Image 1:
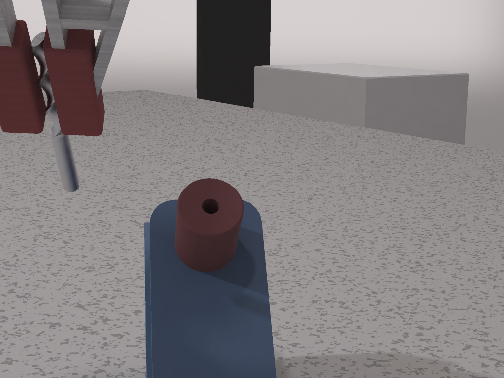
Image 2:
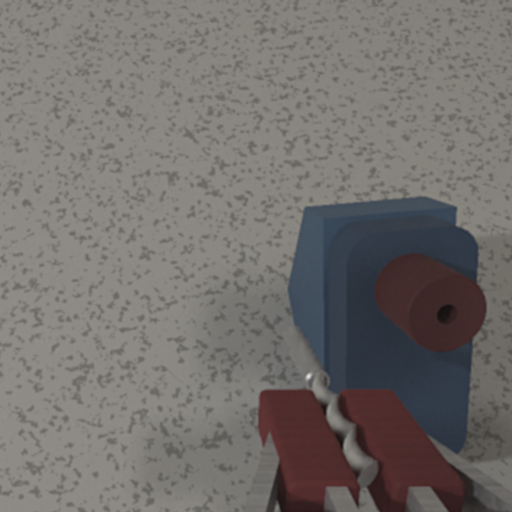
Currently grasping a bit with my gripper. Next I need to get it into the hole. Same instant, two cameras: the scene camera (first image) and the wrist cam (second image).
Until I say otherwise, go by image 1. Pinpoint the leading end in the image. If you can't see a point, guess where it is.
(71,186)

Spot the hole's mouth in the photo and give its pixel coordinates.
(210,206)

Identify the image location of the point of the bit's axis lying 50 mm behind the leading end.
(42,57)

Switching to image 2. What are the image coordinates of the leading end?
(292,334)

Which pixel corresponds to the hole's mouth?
(447,314)

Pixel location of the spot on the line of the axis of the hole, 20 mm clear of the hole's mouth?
(492,345)

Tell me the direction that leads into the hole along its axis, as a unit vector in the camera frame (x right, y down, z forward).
[-0.03, -0.32, 0.95]

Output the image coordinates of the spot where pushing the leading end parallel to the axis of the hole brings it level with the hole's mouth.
(284,321)

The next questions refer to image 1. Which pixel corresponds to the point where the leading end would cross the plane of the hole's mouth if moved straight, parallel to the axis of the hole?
(73,202)

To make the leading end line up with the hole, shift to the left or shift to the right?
right

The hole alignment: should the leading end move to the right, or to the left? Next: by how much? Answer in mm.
right, 35.1 mm

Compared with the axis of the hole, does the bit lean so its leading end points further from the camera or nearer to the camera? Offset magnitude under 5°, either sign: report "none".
none

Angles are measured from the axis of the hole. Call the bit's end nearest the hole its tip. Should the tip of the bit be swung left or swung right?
It should be swung left.

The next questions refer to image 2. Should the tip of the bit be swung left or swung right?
It should be swung left.

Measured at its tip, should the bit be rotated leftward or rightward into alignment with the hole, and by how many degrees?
Leftward, 2°

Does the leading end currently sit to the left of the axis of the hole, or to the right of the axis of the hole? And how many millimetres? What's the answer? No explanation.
left, 35.2 mm

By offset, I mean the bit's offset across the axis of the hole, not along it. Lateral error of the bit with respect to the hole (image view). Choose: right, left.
Left
